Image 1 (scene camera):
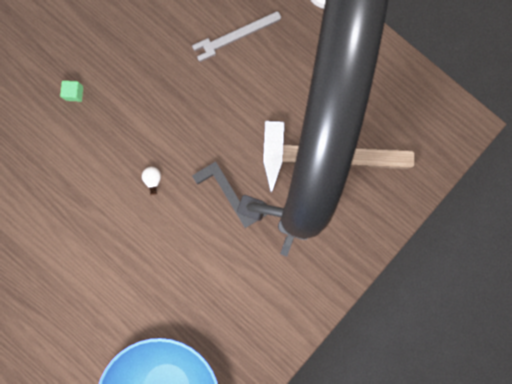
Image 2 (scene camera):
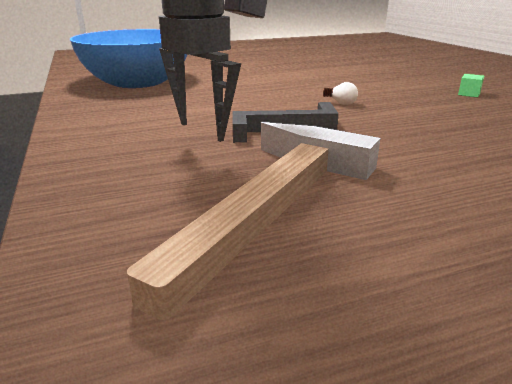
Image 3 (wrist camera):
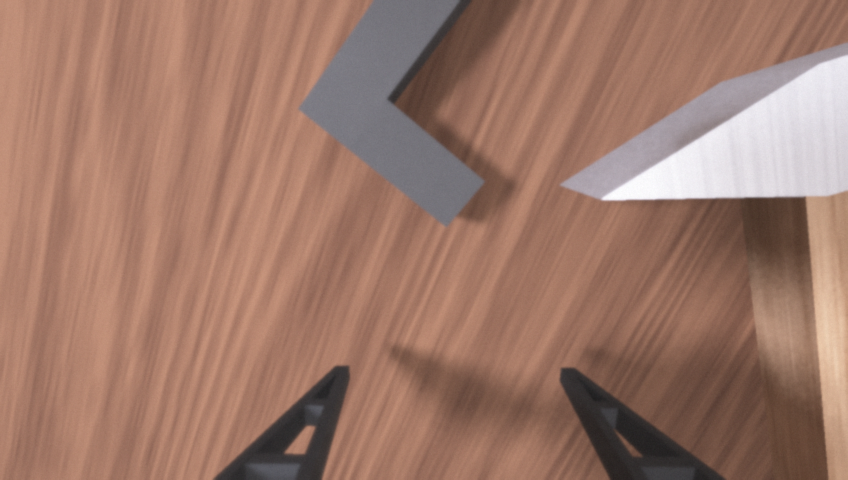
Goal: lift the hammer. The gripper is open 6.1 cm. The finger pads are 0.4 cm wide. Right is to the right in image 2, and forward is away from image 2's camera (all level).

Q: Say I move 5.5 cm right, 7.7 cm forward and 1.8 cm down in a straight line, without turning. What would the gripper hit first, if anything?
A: Nothing
